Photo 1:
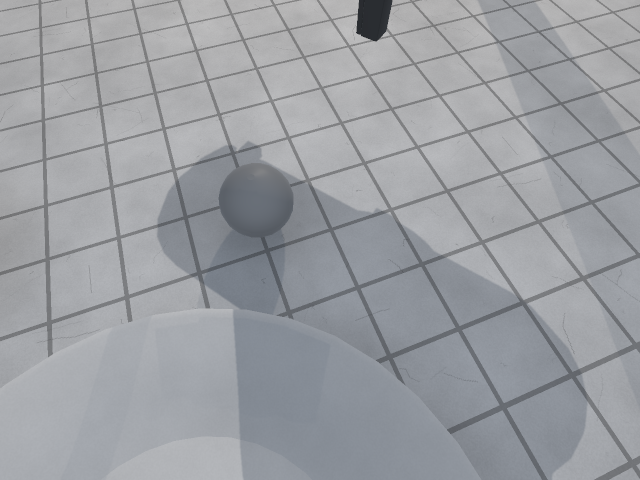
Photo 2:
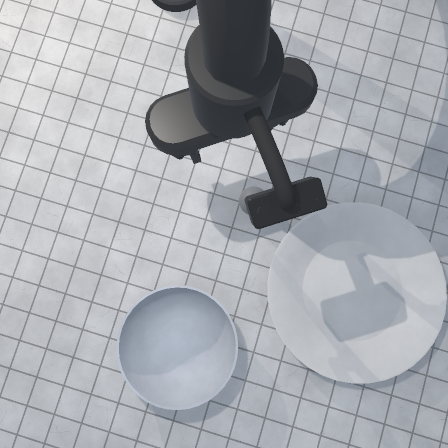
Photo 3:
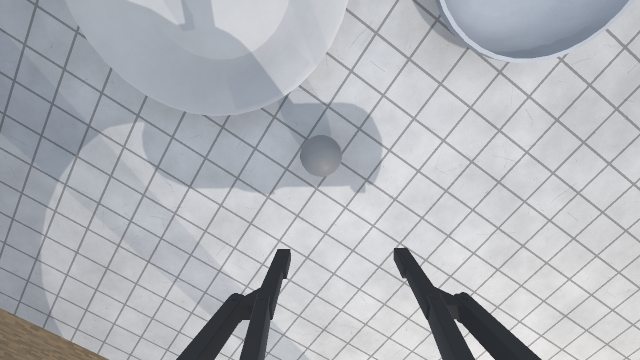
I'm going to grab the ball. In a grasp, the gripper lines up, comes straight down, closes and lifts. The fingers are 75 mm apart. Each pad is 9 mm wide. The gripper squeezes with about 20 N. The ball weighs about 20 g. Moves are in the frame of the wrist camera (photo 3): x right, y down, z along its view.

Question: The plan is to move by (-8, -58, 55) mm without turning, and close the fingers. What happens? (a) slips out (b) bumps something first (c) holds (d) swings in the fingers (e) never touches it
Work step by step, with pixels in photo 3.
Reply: Open fingertips: (289, 176) and (367, 175)
Their height above the table: 23 mm
Way in: clear.
The fingers overlap it by 10 mm from their tips.
Width at the pads: 37 mm
Once gripped, the pads press on it about 20° from head-on.
Weight: about 20 g
Center of mass: (321, 156), 17 mm horizontally from the middle of where it's gripped
The pads can hold that.
Answer: c
